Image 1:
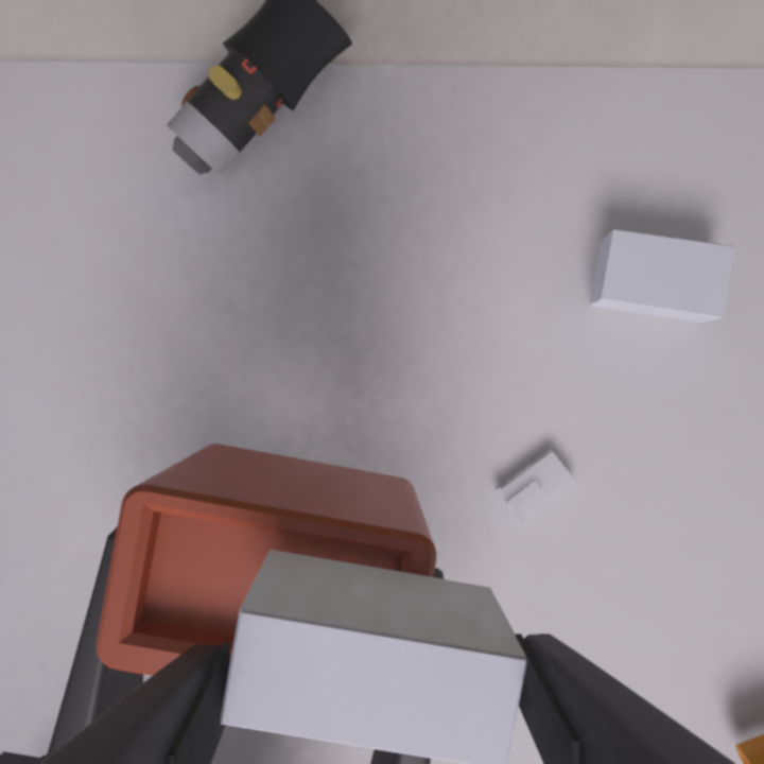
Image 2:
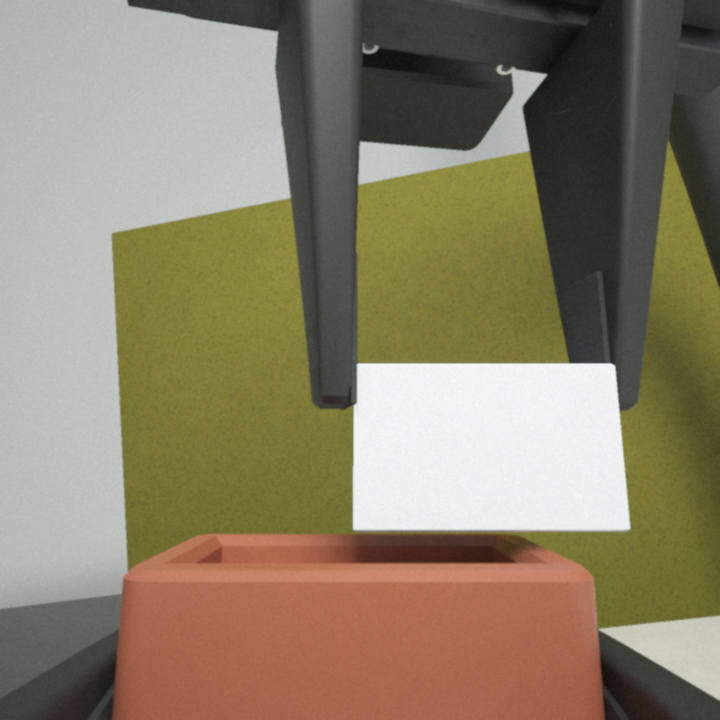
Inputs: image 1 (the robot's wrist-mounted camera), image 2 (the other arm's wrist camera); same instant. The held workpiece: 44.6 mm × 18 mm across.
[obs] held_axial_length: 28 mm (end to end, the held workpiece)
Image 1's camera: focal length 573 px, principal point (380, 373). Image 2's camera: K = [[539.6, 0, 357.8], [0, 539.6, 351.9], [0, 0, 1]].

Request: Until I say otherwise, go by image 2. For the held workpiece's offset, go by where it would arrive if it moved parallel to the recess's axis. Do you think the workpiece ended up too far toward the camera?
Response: No
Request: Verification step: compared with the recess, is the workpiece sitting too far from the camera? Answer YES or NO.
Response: YES
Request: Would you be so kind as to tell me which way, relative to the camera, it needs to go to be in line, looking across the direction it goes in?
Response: Toward the camera
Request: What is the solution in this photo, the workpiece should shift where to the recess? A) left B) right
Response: A
